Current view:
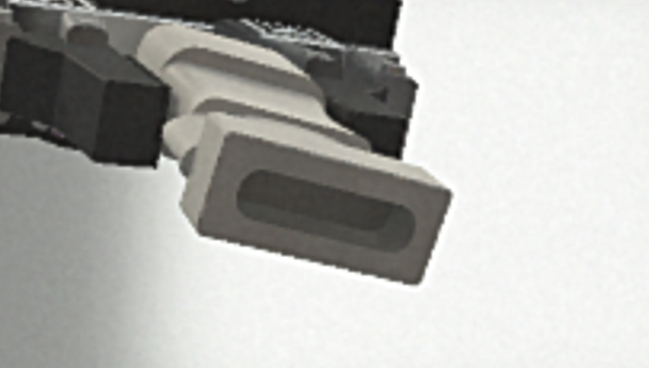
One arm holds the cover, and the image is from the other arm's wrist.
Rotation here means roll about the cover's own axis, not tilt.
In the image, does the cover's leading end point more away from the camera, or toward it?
toward
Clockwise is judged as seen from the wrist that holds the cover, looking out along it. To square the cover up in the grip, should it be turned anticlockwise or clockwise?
clockwise
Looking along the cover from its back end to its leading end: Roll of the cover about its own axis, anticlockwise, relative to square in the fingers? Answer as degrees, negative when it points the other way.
+7
